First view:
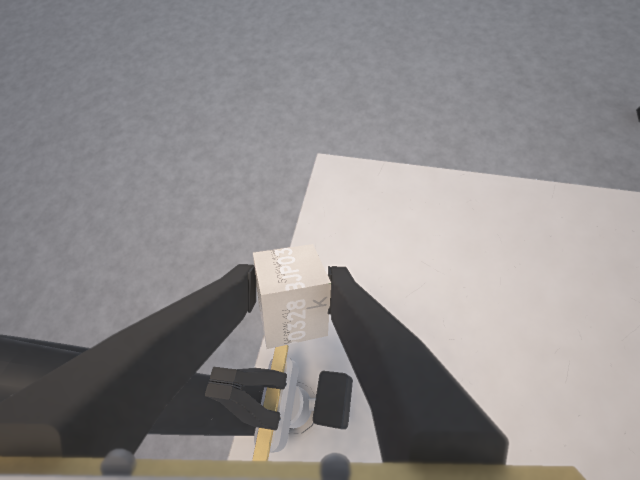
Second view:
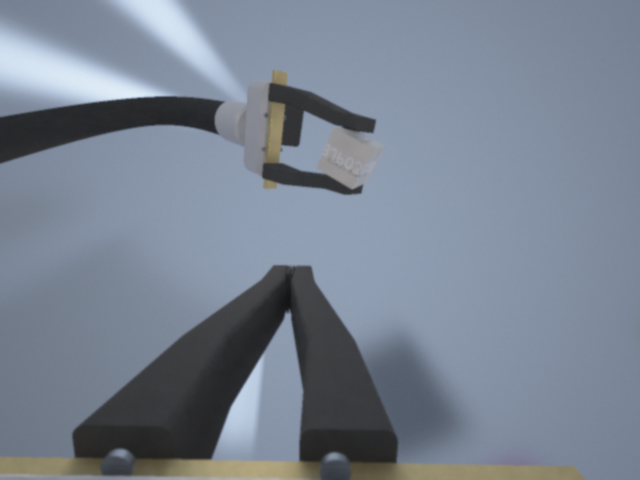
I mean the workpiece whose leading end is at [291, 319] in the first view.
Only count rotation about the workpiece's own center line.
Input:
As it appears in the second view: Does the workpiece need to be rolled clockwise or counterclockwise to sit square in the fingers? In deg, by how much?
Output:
Counterclockwise, 16°
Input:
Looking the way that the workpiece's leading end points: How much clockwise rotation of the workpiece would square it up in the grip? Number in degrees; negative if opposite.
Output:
16
